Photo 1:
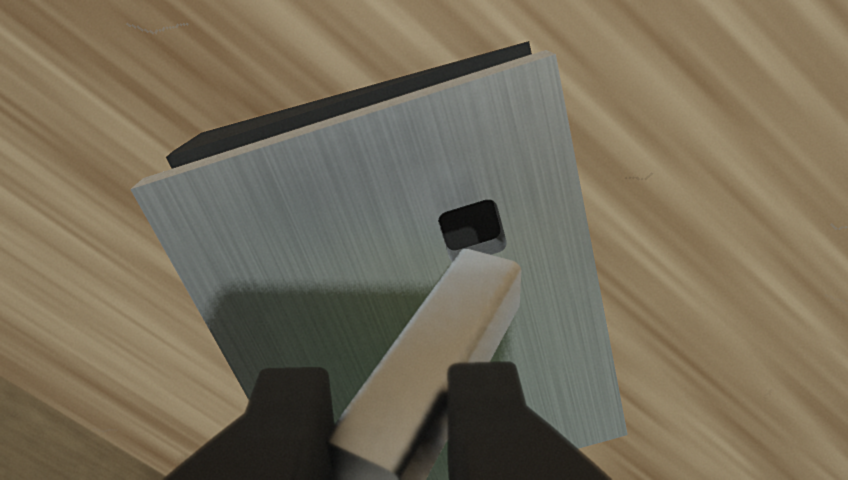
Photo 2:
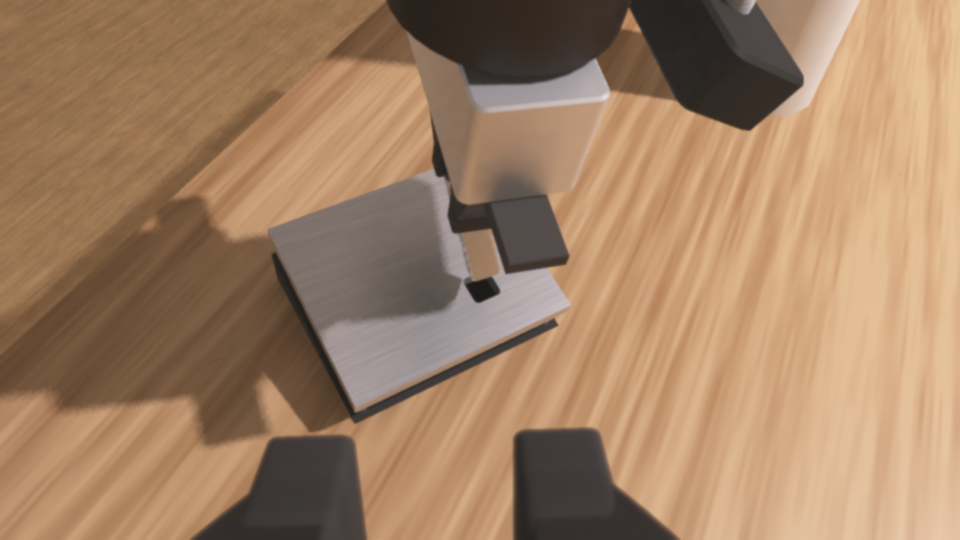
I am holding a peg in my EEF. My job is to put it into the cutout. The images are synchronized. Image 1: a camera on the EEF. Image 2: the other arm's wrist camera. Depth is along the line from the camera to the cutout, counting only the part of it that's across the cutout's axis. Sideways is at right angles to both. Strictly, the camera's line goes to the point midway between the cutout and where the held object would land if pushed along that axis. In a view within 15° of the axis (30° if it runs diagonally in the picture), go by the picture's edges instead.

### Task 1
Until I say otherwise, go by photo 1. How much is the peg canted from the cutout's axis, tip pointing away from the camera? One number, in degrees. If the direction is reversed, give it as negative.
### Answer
-1
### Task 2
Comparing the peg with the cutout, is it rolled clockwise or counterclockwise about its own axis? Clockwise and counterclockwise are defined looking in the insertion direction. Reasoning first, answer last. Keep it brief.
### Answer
Across its tip, its midline runs from (460, 271) to (520, 288)
Matched to the cutout, that would run from (461, 278) to (519, 281)
So it's rolled about 15° clockwise
So: clockwise
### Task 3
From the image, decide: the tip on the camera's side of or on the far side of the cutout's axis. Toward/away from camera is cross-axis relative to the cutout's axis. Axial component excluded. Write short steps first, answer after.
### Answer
Photo 1: tip at (489, 279), cutout at (472, 232)
Photo 2: tip at (483, 270), cutout at (481, 286)
Let g be the gap along the axis, d the offset away from photo 1's camera, and s the offset to the right in photo 1
s ≈ -0.1 mm
In photo 1 it looks 9.8 mm out along the axis: 0.44 g + 0.9 d = 9.8
In photo 2 it looks 6.5 mm out along the axis: 0.48 g - 0.68 d - 0.56 s = 6.5
Solving: g = 17.0 mm, d = 2.6 mm
So: far side
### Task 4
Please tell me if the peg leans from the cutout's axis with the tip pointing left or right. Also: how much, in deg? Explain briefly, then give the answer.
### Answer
Tip at (489, 279)
30 mm back along its center line: (417, 395)
If it were straight, that would be at (526, 379)
The difference has a component of 111.3 px left
At about 6.54 px/mm, that's 111.3 / 6.54 = 17.0 mm
Its rear end leans asin(17.0 / 30) = 35° that way, so its tip points right
So: right, 35°
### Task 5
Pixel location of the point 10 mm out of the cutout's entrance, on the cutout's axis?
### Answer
(480, 252)
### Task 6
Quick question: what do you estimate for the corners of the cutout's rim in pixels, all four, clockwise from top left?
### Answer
(435, 214), (494, 196), (508, 249), (451, 266)
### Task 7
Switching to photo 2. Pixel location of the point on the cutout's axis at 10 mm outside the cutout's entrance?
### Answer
(485, 275)
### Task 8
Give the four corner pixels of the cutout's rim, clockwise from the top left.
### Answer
(461, 279), (487, 268), (502, 292), (476, 304)
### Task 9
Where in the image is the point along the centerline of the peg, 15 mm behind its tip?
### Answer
(476, 239)
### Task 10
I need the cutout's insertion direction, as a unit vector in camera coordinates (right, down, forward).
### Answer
[-0.16, 0.47, 0.87]
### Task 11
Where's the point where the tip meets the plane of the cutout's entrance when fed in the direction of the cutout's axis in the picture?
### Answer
(476, 288)
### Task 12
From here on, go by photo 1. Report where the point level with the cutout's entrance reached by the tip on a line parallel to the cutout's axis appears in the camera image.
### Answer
(476, 242)
